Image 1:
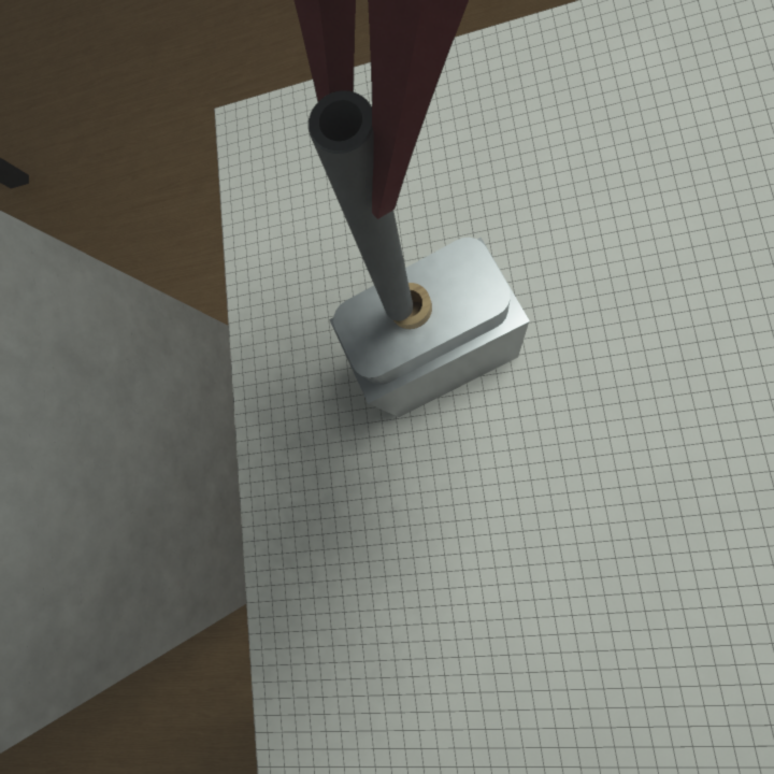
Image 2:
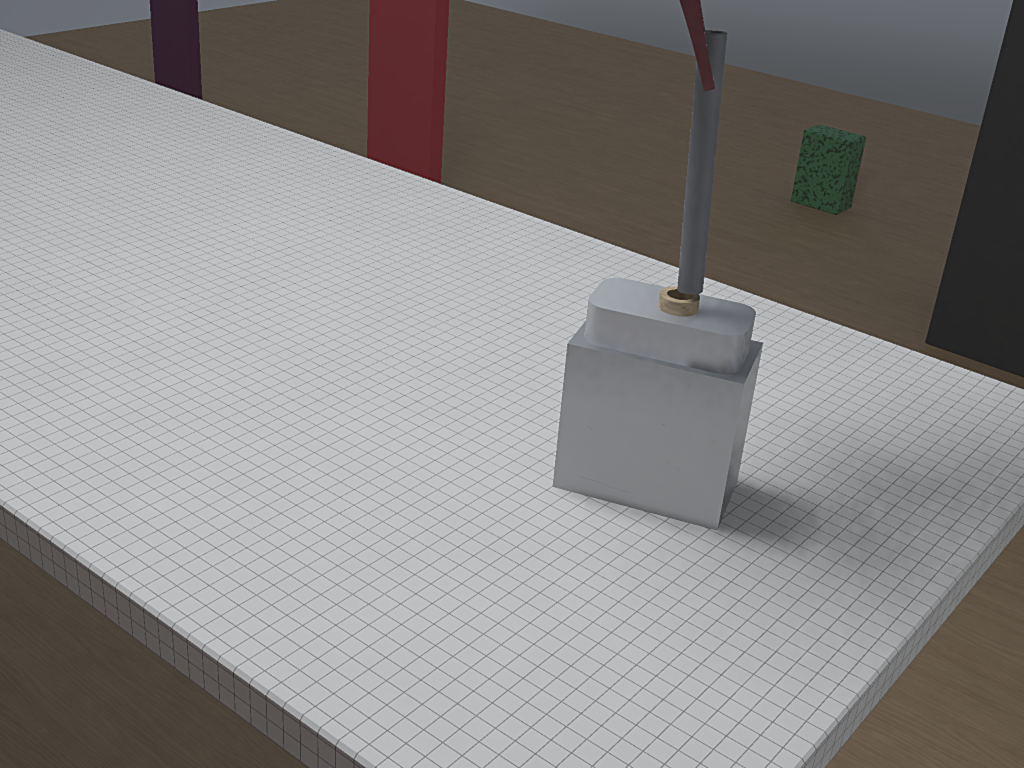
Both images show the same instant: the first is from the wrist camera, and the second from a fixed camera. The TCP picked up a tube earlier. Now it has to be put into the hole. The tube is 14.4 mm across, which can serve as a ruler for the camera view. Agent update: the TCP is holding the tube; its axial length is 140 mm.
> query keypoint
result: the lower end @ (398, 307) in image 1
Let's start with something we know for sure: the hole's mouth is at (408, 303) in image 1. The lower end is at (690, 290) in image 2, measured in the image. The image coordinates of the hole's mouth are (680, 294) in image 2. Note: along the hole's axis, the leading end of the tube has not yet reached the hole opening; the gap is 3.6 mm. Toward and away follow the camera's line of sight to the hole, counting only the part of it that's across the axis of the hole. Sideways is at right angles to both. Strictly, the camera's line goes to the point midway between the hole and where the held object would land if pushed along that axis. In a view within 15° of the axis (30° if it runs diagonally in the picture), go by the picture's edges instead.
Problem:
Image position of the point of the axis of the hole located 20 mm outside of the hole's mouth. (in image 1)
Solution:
(401, 290)

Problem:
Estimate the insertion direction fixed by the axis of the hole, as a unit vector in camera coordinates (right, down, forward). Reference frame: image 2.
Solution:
[-0.07, 0.88, 0.47]

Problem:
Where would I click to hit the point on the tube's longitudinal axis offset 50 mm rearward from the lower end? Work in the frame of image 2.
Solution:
(697, 202)

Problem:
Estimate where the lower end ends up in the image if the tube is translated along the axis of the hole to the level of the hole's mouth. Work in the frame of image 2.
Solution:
(689, 296)

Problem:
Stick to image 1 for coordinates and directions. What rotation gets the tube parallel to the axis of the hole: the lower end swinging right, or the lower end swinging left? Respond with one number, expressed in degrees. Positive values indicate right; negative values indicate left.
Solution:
4

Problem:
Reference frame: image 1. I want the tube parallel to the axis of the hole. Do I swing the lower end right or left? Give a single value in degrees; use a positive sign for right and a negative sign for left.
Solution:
4

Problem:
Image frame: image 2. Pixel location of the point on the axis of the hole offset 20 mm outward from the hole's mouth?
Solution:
(684, 261)

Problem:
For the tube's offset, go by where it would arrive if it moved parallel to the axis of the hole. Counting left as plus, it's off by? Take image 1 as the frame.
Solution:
5.2 mm

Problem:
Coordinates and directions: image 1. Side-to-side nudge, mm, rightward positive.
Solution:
5.2 mm

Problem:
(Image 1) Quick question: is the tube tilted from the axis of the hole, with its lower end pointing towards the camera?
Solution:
No

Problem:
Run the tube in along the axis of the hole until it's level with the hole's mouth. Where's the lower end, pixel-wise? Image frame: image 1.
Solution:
(400, 309)

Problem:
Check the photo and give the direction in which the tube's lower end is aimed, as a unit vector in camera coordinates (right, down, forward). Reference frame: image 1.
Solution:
[0.11, 0.11, 0.99]

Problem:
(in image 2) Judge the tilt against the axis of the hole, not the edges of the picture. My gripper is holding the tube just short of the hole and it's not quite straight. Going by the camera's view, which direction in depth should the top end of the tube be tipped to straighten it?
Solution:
Toward the camera

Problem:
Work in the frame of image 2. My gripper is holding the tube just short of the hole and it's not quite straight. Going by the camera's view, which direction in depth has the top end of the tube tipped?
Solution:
Away from the camera
